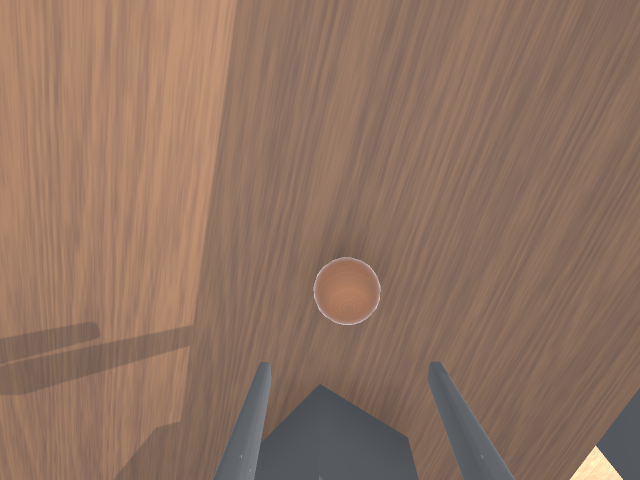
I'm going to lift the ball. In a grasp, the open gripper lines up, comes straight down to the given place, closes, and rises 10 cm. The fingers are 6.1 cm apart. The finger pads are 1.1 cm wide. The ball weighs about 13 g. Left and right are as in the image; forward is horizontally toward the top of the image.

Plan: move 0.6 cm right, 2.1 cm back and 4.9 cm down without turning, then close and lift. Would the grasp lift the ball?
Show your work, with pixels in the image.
Open fingertips: (295, 336) and (408, 336)
Their height above the table: 2.0 cm
Way in: clear.
Between the pads: nothing. They close 0.4 cm to the side of it.
Answer: No.

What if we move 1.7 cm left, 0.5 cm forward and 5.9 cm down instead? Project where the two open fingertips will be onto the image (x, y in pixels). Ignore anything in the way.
(253, 285) and (365, 284)

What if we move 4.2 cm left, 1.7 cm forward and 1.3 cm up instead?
(137, 358) and (319, 358)

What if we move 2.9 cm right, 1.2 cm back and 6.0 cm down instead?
(339, 311) and (447, 311)

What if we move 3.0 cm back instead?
(274, 427) and (420, 427)

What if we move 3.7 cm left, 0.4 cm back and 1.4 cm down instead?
(189, 354) and (331, 353)

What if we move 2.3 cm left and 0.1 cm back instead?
(210, 373) and (367, 372)

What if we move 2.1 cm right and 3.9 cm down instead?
(324, 314) and (448, 313)

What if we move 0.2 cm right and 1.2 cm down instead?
(278, 350) and (423, 350)
